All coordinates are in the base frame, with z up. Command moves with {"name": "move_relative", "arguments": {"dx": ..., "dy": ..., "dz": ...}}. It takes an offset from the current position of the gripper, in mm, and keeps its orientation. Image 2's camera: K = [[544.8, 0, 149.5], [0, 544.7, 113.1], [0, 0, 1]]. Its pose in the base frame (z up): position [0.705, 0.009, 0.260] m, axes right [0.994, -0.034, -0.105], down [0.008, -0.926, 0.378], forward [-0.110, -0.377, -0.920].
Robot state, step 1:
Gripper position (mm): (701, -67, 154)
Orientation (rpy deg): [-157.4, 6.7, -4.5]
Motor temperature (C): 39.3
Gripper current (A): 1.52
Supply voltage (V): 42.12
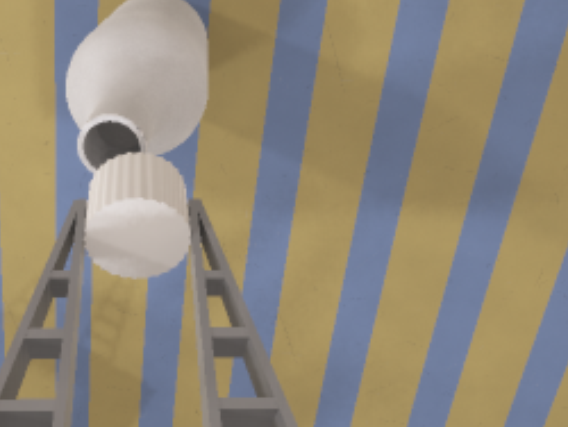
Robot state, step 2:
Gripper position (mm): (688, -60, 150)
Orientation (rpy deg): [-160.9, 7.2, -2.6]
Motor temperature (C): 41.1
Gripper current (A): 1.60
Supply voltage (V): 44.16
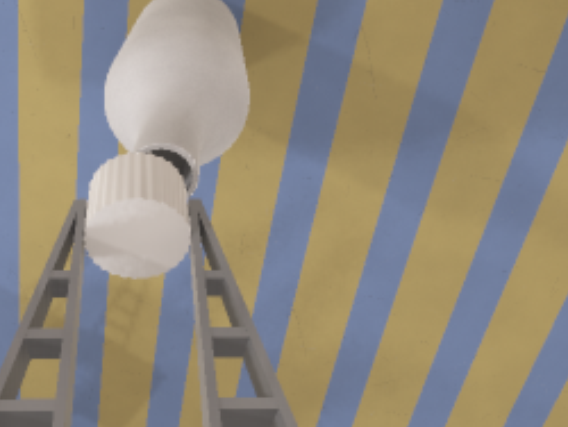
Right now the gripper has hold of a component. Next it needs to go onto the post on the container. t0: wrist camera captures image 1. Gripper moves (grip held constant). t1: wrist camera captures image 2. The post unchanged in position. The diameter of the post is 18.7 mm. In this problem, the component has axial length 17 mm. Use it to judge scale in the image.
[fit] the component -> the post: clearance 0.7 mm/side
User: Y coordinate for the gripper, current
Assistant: -60

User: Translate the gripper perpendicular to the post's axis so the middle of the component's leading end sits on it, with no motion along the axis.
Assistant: {"name": "move_relative", "arguments": {"dx": 6, "dy": 0, "dz": 0}}

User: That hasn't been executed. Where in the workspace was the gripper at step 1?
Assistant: (701, -67, 154)

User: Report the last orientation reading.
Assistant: [-160.9, 7.2, -2.6]
